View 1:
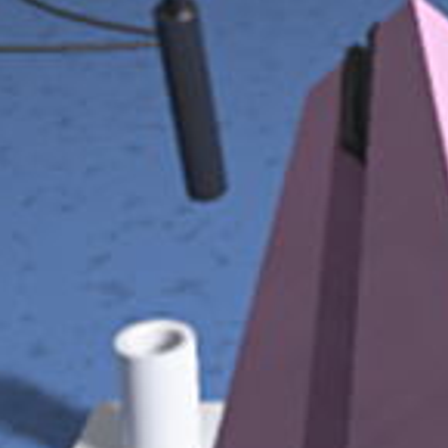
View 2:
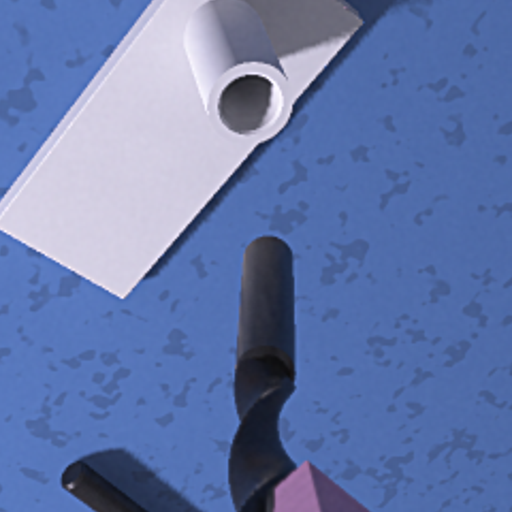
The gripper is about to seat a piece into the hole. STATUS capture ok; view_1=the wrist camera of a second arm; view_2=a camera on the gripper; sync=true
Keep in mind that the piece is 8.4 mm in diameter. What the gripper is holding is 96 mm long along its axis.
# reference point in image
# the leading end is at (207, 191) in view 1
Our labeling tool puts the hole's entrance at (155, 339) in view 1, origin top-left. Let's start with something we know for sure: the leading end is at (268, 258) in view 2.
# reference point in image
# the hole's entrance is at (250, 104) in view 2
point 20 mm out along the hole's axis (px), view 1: (149, 246)
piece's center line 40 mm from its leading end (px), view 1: (177, 20)
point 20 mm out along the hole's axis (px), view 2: (273, 164)
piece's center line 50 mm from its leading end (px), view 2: (264, 399)
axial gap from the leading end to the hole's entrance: 28.9 mm
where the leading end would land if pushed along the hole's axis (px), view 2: (236, 167)
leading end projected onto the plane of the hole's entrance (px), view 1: (214, 325)

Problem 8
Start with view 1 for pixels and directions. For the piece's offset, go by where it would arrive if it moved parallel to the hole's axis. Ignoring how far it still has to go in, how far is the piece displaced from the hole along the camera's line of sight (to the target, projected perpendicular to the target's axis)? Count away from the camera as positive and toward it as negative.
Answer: +3.4 mm

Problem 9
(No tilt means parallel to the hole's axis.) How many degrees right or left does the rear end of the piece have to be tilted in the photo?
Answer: 5.9° right.

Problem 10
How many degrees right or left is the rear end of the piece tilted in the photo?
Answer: 5.9° left.

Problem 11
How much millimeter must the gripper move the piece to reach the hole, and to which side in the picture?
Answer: 11.7 mm to the left

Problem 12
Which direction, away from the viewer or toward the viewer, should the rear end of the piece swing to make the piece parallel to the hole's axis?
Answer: away

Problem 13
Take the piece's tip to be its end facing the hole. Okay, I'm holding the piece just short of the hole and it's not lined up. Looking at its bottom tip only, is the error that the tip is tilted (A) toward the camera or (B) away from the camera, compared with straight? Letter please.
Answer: B
